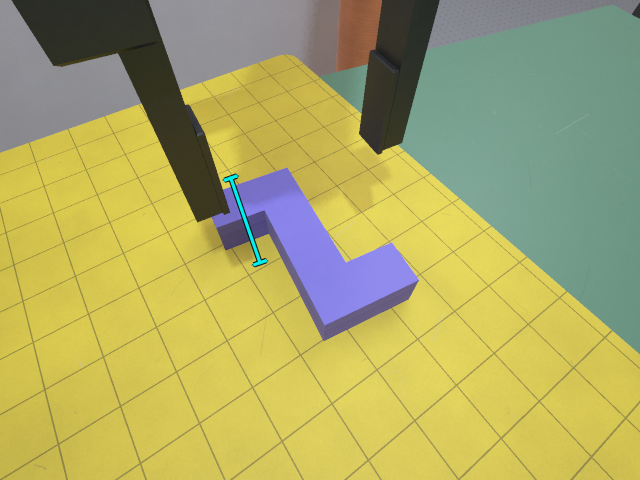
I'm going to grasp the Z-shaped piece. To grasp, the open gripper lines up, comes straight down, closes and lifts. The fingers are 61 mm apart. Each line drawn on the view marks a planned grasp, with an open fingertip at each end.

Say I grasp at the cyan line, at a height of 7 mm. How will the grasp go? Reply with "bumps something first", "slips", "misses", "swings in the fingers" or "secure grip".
secure grip
